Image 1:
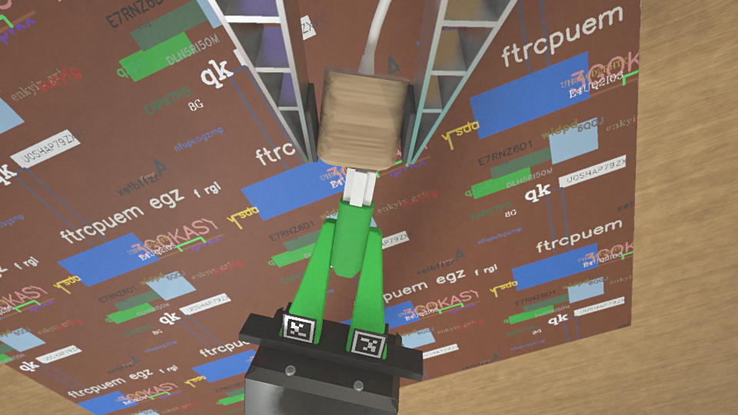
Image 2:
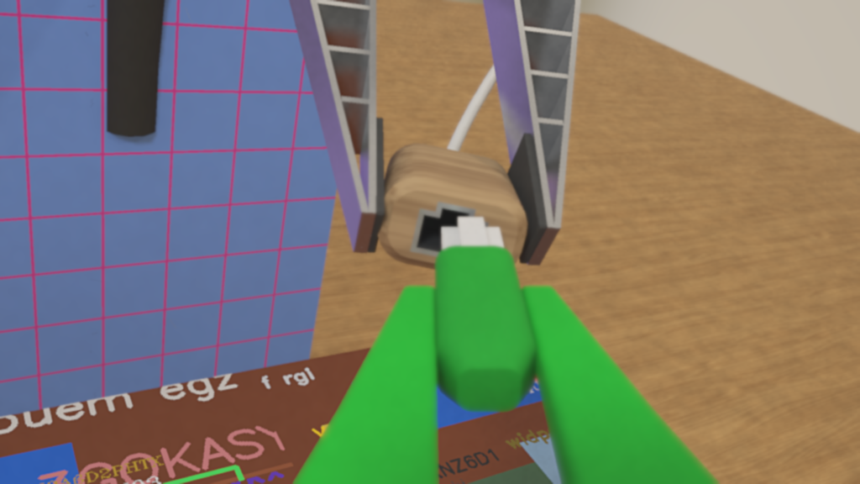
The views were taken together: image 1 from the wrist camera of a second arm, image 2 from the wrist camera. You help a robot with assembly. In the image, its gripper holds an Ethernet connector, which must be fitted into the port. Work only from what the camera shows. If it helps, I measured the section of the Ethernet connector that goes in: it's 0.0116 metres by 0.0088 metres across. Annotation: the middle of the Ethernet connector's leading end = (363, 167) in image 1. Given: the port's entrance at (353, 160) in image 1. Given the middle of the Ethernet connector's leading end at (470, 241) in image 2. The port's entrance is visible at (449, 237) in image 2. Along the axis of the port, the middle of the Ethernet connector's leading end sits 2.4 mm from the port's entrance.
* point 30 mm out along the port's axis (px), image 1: (344, 225)
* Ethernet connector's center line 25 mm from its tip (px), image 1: (354, 220)
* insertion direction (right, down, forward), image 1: [0.15, -0.90, -0.42]
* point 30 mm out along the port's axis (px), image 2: (457, 296)
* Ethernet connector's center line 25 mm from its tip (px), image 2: (477, 297)
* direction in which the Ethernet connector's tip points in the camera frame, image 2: [0.00, -0.38, 0.92]
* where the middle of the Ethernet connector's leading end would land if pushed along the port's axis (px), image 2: (469, 237)
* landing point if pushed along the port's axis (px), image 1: (364, 161)

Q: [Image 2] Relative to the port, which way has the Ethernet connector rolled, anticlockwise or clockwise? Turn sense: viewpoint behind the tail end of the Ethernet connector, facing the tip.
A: anticlockwise

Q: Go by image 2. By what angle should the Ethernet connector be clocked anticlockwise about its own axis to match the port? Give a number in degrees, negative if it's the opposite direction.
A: -13

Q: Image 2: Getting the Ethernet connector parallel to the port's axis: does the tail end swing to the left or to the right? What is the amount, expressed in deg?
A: 2° right

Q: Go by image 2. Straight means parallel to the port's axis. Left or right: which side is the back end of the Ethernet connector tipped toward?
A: Left

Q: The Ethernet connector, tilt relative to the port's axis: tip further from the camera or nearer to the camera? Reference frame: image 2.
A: nearer

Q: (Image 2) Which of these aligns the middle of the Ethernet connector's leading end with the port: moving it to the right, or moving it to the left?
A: left

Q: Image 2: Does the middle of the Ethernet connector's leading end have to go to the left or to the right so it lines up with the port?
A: left

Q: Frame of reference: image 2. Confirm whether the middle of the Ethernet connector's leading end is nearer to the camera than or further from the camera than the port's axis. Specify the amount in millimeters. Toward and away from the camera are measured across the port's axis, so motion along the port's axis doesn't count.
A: 0.9 mm further
